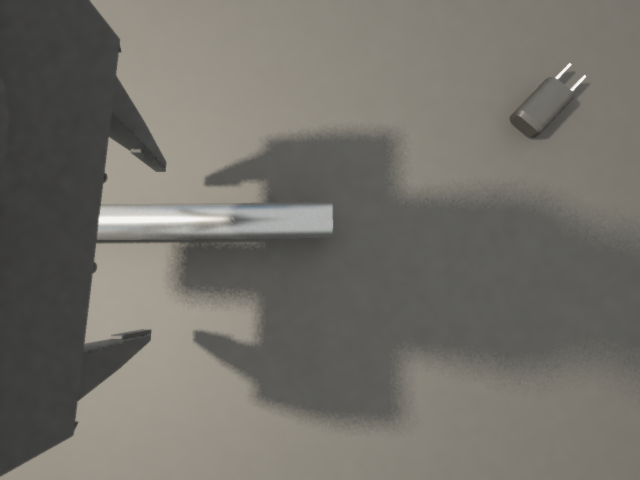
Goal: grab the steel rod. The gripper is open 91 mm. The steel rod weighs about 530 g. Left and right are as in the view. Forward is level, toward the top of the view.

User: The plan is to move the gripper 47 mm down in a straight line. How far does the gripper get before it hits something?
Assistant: About 31 mm
